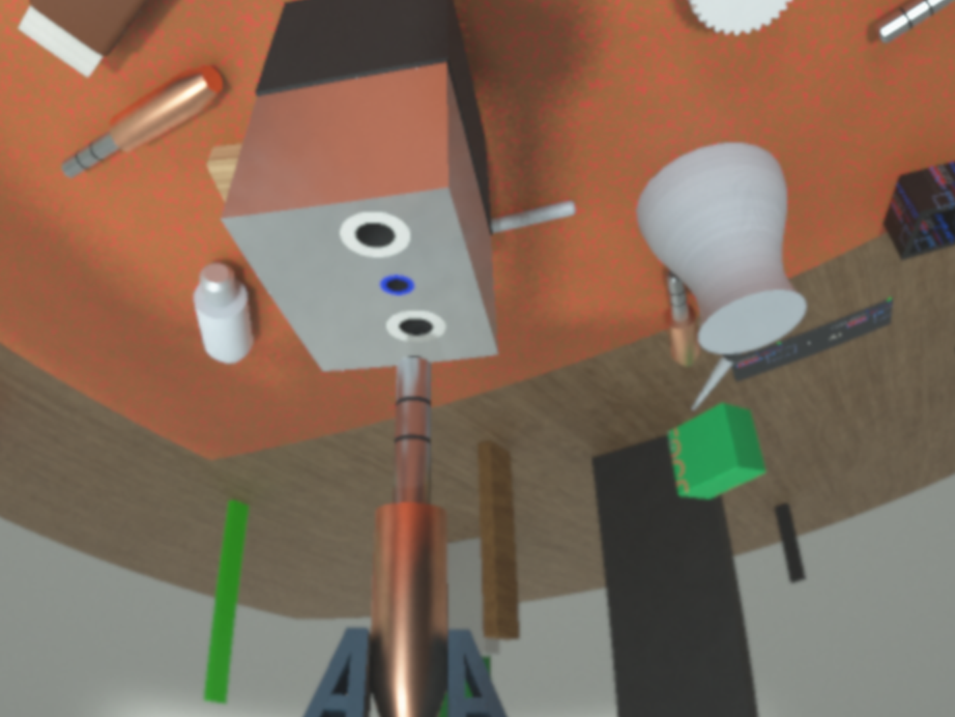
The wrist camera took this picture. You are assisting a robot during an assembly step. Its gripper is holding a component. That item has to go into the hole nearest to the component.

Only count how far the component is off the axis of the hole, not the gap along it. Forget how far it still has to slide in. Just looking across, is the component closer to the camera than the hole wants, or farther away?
closer
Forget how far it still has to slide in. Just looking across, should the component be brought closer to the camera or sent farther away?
farther away
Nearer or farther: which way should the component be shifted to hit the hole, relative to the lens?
Farther
